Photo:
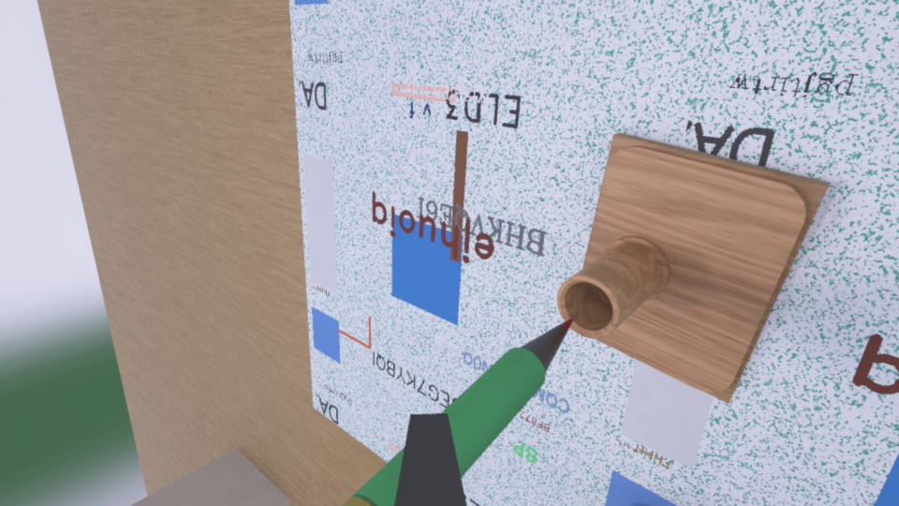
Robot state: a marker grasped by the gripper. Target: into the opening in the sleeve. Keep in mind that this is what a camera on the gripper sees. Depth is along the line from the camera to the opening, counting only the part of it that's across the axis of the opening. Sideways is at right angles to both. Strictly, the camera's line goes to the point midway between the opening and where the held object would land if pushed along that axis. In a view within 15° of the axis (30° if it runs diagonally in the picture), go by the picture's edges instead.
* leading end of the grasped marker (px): (571, 320)
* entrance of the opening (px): (586, 307)
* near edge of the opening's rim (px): (603, 294)
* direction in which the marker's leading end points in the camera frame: [0.60, -0.35, 0.72]
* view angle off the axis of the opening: 37°
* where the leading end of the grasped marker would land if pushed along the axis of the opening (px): (584, 309)
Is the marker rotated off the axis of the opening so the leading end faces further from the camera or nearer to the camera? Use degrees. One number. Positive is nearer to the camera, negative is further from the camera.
-1
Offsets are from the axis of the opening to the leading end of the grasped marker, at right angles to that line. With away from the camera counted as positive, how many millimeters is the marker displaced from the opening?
1.0 mm
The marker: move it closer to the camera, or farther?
Closer
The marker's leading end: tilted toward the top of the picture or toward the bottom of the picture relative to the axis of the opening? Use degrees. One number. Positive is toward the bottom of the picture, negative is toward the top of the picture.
-4
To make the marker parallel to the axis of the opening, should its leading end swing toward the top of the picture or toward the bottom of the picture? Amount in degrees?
4° down
